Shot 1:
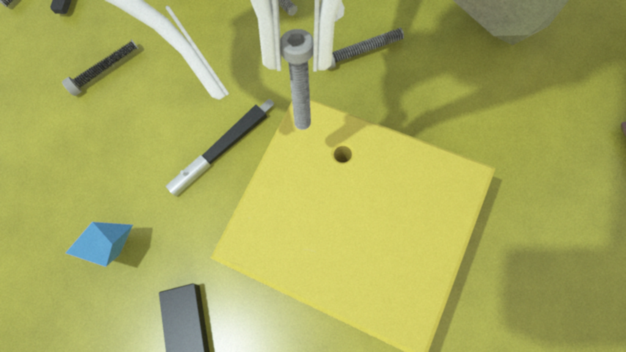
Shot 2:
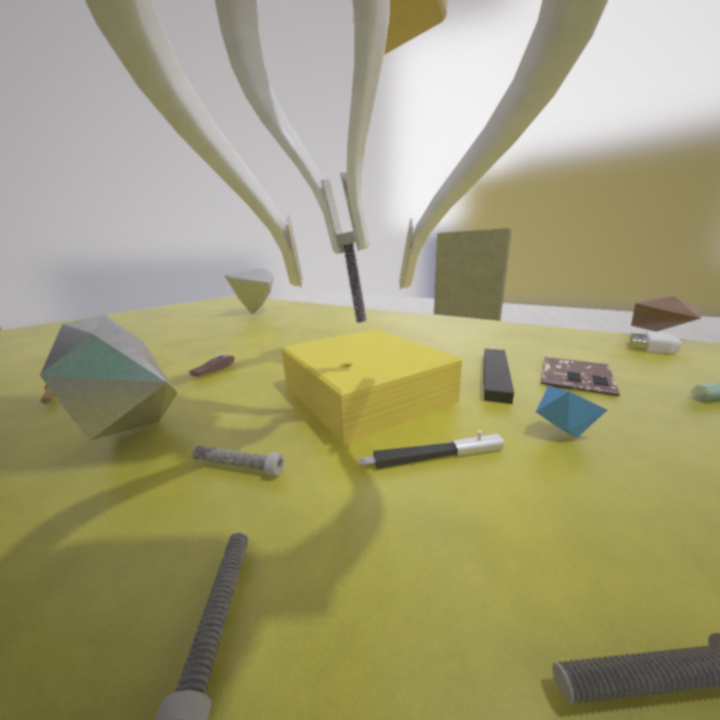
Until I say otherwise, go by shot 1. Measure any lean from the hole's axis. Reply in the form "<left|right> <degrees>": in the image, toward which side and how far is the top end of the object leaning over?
right 5

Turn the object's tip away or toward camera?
away

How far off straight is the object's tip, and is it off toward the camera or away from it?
7°, toward the camera

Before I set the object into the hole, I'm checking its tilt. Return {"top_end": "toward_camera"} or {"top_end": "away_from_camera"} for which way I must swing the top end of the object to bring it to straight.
{"top_end": "toward_camera"}

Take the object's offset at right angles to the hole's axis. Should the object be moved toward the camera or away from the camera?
toward the camera

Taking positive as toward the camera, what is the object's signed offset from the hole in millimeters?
-3.5 mm

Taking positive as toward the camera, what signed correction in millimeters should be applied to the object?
+3.5 mm

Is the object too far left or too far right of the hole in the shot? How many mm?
Left, 13.1 mm

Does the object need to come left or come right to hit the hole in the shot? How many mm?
Right, 13.1 mm
